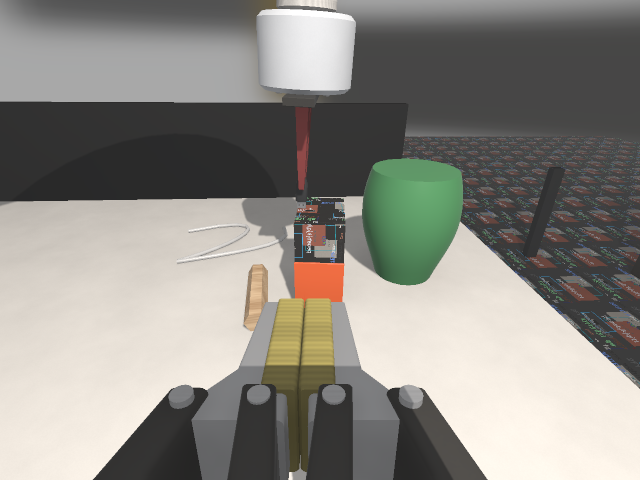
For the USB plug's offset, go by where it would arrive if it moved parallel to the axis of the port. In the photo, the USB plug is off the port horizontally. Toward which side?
The left side

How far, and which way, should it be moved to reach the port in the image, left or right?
8 mm right

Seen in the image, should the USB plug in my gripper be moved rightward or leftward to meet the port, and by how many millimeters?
Rightward, 8 mm
